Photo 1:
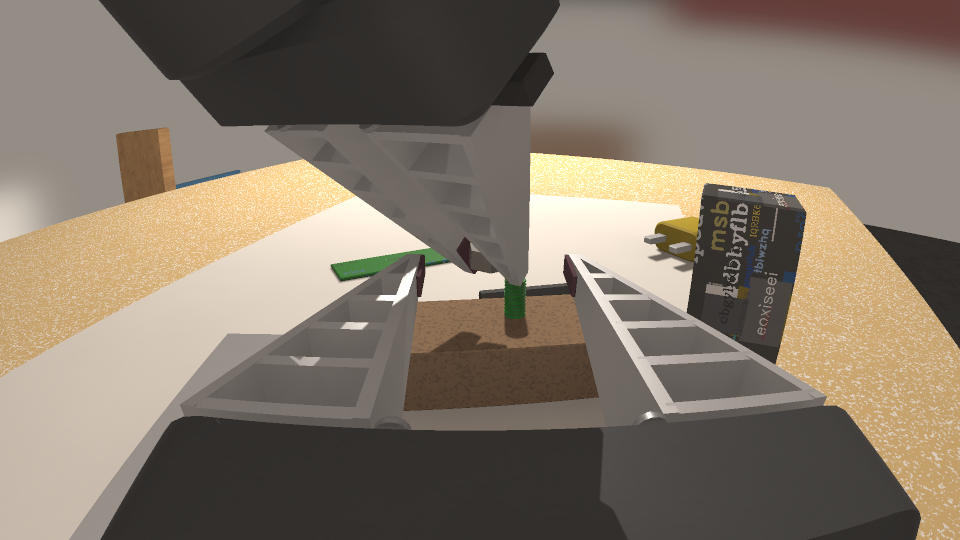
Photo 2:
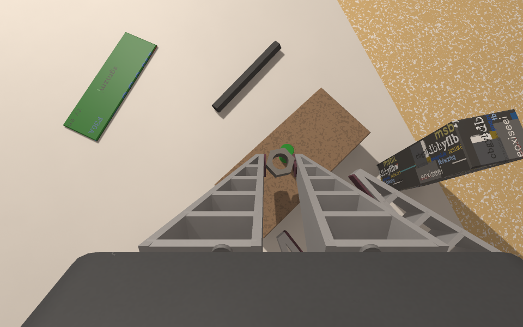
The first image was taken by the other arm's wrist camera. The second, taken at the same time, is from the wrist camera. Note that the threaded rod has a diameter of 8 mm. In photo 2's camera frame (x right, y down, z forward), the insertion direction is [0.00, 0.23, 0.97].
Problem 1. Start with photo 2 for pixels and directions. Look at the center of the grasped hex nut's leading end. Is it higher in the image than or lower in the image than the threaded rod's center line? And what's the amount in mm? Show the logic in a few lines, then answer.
Leading end at [278, 164], threaded rod at [287, 150]
Gap along the axis ≈ 6.9 mm
Pushed straight on, it lands at [278, 167]
Its miss has a component of 16.9 px down in the image
Scale that way ≈ 1.77 px/mm
Offset = 16.9 / 1.77 = 9.5 mm
Final answer: Lower, 9.5 mm
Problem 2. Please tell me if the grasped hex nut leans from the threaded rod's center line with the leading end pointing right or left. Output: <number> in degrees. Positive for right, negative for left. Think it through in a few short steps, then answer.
Leading end at [278, 164]
10 mm back along its center line: [281, 159]
If it were straight, that would be at [279, 159]
The difference has a component of 1.6 px right
At about 2.07 px/mm, that's 1.6 / 2.07 = 0.8 mm
Its top leans asin(0.8 / 10) = 5° that way, so its leading end points left
Final answer: -5
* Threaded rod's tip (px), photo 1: [515, 279]
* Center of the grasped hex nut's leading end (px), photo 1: [488, 265]
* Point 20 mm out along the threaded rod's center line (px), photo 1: [516, 225]
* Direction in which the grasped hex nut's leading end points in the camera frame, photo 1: [-0.05, 0.92, 0.38]
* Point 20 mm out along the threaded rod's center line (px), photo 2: [290, 138]
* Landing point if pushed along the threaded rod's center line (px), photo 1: [488, 284]
